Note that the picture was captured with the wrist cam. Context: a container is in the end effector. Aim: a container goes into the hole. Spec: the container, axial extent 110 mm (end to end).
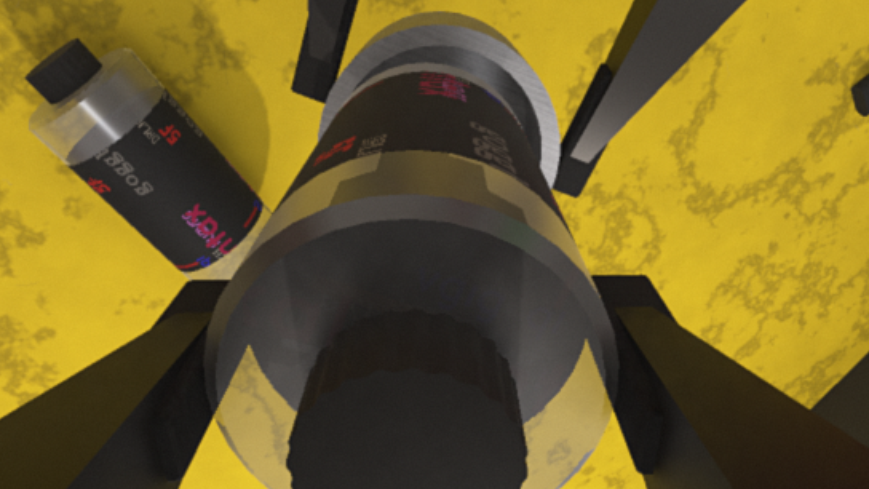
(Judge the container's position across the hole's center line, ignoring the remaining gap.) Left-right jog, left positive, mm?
-3.1 mm

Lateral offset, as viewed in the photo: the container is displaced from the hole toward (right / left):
Left

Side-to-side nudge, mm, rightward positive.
3.1 mm
